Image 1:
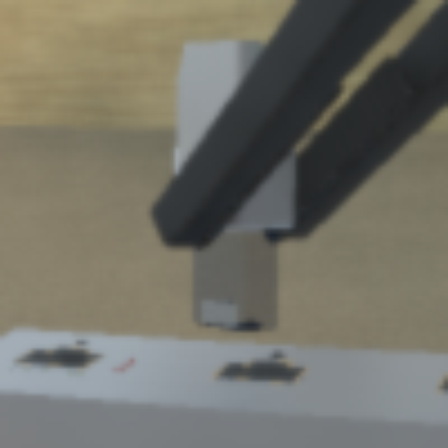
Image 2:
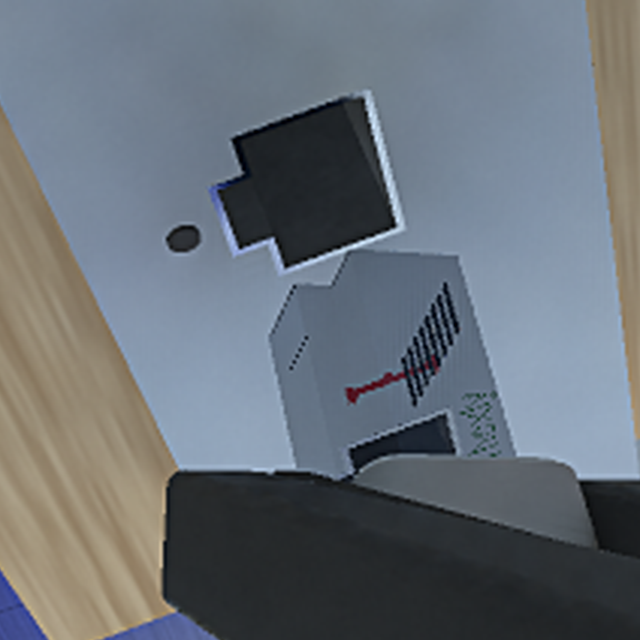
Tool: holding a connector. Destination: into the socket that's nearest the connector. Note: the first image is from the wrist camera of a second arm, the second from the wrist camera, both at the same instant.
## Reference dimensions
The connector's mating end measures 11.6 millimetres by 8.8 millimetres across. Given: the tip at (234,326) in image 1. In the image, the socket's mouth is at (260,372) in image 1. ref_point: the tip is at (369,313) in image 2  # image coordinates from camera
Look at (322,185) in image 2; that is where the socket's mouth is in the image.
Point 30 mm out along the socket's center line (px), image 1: (253,175)
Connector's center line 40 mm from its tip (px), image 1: (236,57)
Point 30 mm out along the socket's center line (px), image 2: (500,613)
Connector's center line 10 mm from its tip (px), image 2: (405,454)
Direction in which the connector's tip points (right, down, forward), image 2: [-0.18, -0.77, 0.61]
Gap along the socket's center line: 7.1 mm
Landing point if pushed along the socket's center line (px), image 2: (333,225)
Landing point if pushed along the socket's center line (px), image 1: (236,371)
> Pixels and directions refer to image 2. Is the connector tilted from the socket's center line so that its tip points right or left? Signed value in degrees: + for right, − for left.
7
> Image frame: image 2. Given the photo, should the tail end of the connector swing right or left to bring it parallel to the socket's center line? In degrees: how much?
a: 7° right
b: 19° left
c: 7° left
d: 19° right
a
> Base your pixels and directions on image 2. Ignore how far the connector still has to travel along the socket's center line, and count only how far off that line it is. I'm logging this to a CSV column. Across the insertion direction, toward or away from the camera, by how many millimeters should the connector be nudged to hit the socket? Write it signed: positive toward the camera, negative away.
3.9
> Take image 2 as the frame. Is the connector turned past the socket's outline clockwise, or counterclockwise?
clockwise
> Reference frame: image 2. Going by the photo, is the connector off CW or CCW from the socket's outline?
It's off 29° CW.
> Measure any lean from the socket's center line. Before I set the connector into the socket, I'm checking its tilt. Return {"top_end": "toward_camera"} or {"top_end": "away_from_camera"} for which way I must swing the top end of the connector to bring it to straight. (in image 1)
{"top_end": "toward_camera"}
